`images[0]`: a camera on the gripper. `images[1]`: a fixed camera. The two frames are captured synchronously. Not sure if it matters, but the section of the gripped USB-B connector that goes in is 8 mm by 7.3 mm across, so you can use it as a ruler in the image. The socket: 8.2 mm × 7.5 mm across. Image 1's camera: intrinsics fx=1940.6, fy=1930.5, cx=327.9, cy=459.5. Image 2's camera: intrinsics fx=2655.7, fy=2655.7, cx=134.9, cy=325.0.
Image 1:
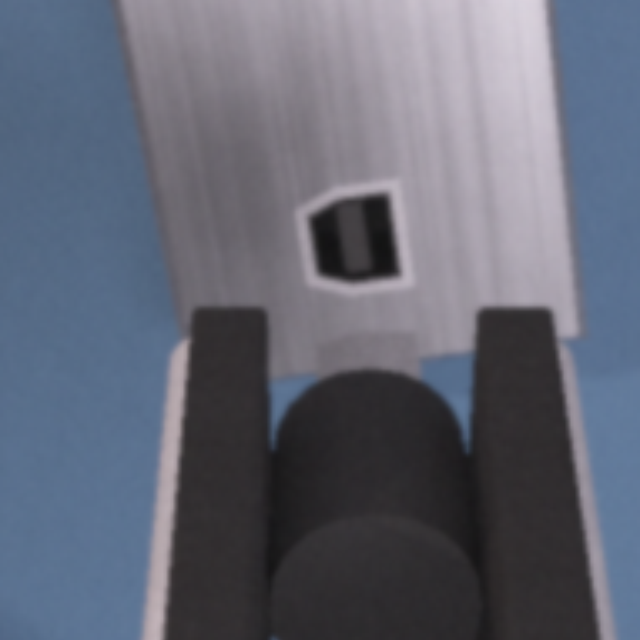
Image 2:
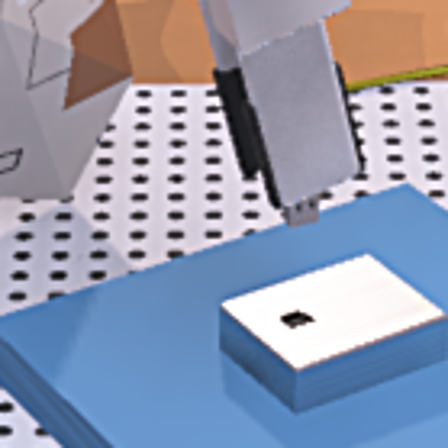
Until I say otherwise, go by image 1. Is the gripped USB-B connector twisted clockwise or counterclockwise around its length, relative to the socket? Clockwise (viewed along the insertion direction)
Clockwise
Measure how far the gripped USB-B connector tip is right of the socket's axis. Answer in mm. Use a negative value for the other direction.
0.6
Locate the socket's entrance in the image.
[353, 240]
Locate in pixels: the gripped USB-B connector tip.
[365, 379]
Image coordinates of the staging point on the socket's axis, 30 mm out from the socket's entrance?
[358, 383]
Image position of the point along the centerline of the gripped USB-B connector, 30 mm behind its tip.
[374, 587]
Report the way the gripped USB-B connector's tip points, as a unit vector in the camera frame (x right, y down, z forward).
[0.00, -0.46, 0.89]
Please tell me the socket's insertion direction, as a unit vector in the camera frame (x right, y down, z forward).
[0.00, -0.46, 0.89]
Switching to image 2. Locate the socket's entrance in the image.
[296, 319]
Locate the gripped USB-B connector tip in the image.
[299, 219]
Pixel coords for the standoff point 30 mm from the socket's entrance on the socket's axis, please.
[297, 218]
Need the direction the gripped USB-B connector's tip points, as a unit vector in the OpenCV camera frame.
[0.03, 0.84, 0.54]
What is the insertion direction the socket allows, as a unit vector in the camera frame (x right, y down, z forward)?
[0.03, 0.84, 0.54]
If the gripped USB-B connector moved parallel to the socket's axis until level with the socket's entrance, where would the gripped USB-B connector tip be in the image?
[298, 319]
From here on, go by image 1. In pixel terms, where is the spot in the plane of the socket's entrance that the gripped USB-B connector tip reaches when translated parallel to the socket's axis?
[360, 237]
